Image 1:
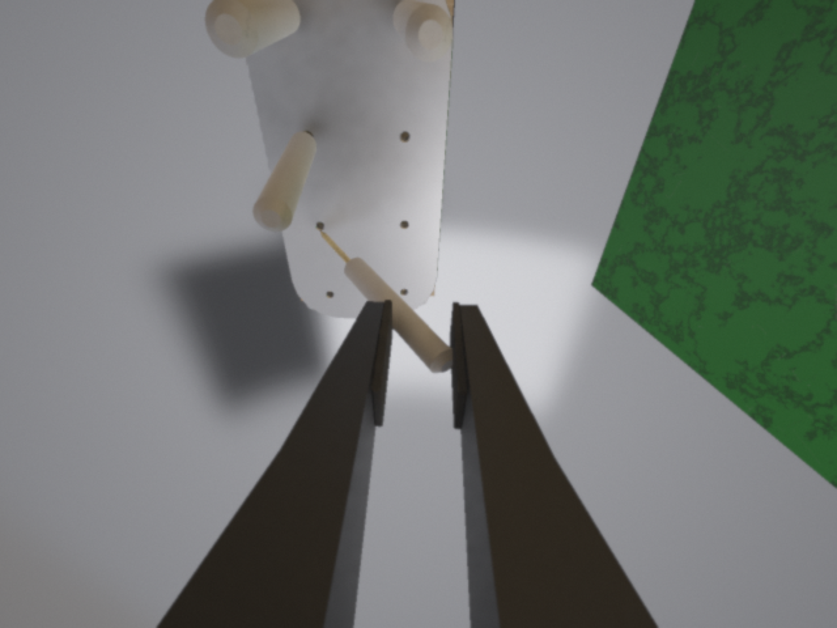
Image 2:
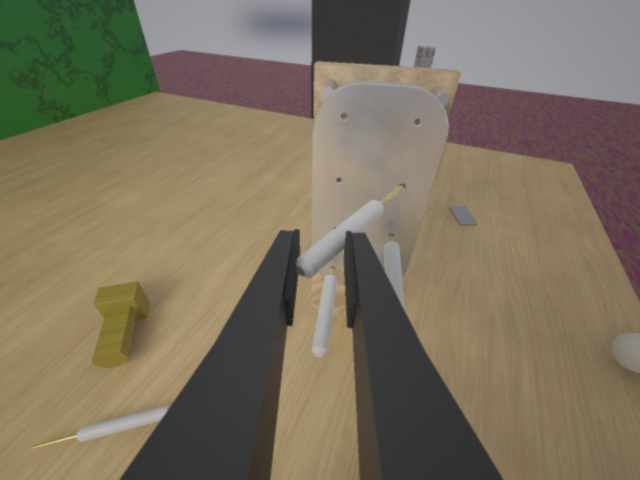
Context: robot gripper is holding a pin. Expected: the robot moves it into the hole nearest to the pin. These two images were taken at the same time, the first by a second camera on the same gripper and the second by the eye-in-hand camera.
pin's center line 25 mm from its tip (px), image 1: (353, 266)
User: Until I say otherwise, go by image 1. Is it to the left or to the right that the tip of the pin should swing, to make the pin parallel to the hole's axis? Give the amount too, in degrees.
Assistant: 28.3 deg right
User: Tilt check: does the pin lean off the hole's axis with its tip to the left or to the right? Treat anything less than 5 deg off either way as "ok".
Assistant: left
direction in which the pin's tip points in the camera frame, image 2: [0.60, -0.47, 0.64]
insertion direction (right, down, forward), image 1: [-0.09, -0.63, 0.77]
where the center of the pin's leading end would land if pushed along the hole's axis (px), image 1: (320, 229)
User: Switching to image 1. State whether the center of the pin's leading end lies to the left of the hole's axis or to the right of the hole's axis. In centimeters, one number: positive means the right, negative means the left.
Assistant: 0.05
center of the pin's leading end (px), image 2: (403, 185)
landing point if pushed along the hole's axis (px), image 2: (402, 184)
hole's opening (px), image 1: (320, 226)
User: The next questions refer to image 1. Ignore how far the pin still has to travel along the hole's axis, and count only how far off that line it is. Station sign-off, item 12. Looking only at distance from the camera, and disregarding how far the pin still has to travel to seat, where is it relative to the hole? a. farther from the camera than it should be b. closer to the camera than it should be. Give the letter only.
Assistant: a
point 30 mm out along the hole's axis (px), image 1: (309, 273)
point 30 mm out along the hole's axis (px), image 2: (407, 225)
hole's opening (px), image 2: (402, 186)
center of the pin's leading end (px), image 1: (320, 231)
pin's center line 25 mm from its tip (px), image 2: (376, 207)
